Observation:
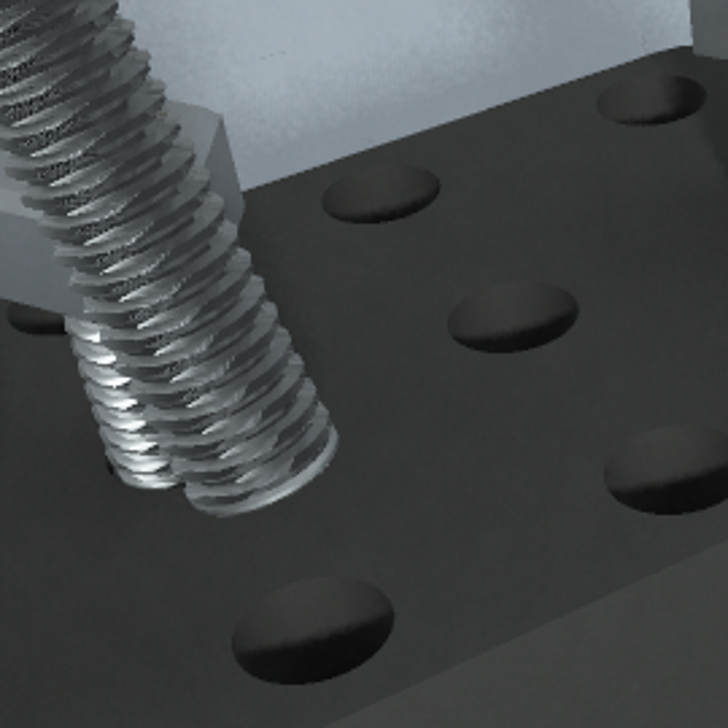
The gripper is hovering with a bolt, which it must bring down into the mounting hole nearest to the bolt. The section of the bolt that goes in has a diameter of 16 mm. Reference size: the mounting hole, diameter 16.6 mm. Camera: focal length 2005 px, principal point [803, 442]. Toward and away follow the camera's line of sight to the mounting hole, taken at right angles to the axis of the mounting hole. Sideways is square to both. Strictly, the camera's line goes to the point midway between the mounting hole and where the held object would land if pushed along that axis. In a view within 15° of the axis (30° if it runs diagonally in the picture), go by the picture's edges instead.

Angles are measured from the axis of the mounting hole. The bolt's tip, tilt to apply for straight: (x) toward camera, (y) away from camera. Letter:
y
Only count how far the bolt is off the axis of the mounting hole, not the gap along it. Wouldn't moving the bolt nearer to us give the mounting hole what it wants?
Yes
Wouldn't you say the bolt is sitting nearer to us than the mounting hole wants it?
No
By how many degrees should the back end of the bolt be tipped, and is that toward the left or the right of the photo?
11.2°, toward the right.
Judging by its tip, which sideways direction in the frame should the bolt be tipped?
Left
